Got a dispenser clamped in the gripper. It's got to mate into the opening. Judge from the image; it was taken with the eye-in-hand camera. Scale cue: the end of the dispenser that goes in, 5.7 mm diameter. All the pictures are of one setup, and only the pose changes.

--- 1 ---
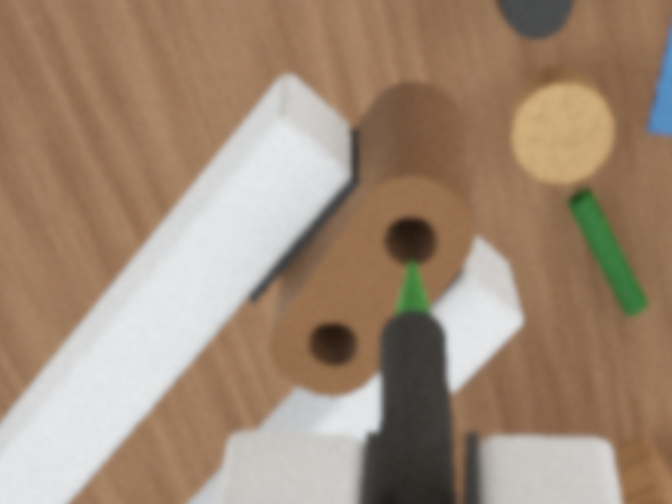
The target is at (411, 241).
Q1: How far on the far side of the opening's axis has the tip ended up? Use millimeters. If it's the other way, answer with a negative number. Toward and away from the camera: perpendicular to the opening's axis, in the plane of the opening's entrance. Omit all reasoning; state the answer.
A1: -2.5
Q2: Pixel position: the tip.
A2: (412, 265)

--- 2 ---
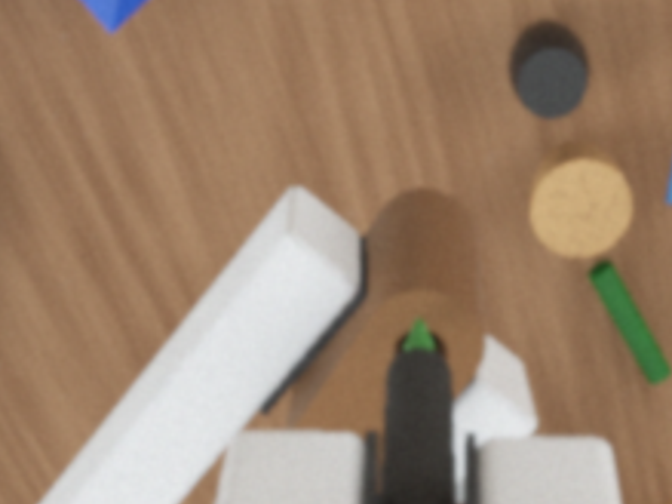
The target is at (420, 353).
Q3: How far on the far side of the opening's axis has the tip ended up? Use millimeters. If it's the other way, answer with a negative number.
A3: -4.9
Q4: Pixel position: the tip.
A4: (419, 321)

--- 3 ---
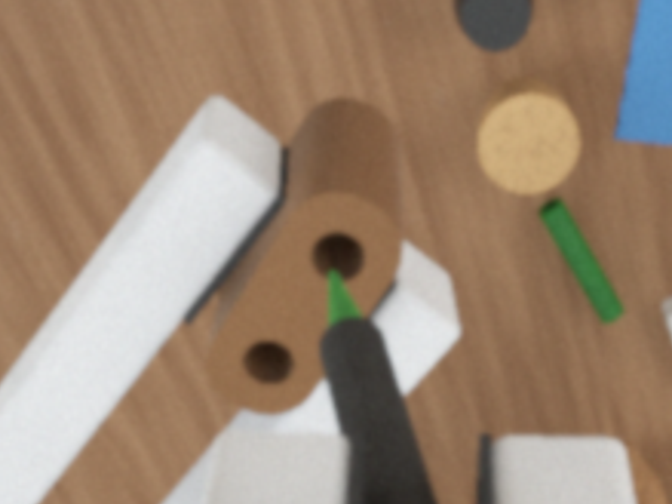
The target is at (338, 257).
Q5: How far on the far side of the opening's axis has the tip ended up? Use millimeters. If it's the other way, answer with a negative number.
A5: -3.2
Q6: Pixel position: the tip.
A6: (332, 275)

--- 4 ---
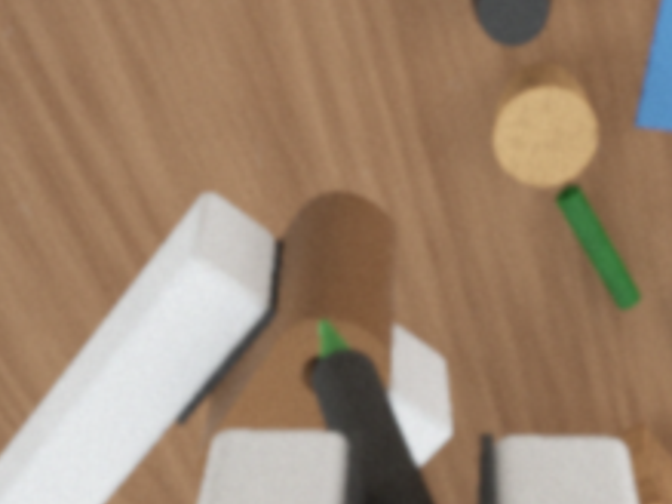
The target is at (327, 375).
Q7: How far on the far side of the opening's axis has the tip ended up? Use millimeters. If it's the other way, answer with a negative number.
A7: -8.6
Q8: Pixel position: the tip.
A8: (324, 323)

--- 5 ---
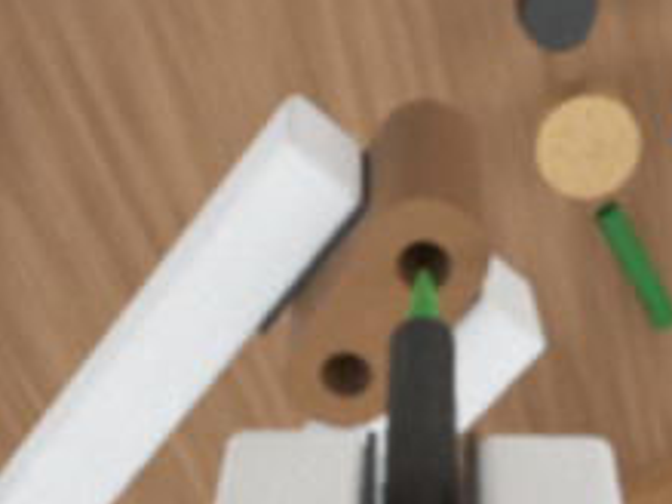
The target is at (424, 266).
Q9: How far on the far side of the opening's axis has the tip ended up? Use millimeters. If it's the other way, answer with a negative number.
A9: 0.0
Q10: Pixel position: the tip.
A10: (424, 273)

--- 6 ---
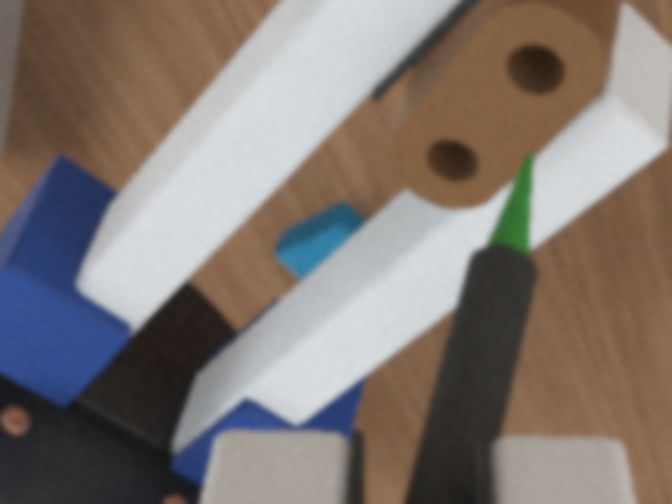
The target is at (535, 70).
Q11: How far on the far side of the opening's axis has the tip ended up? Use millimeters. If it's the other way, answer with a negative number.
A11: 0.3
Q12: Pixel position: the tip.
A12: (530, 156)

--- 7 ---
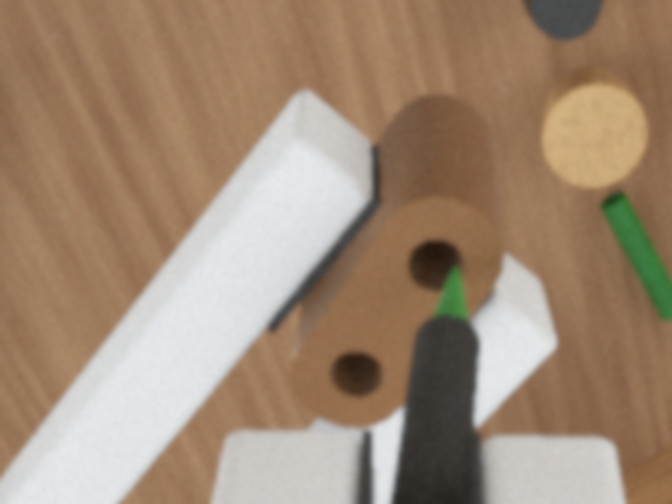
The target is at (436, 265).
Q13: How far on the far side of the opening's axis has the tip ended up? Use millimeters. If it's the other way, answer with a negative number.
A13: 0.8
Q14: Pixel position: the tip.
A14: (456, 271)

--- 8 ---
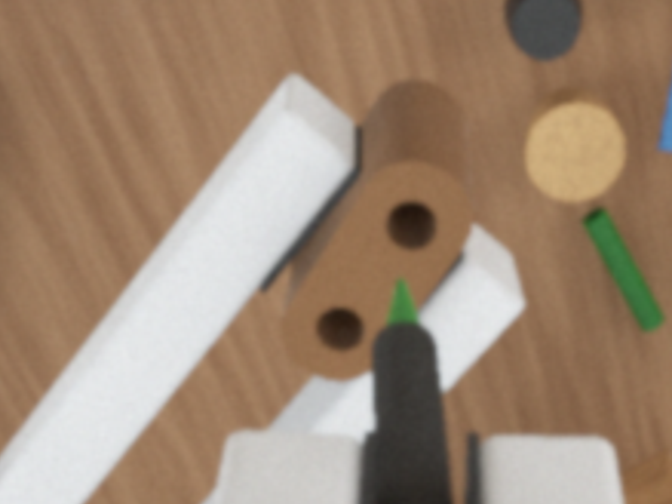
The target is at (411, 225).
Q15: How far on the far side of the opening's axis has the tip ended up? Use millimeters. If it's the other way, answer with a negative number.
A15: -1.2
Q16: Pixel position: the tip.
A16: (400, 281)
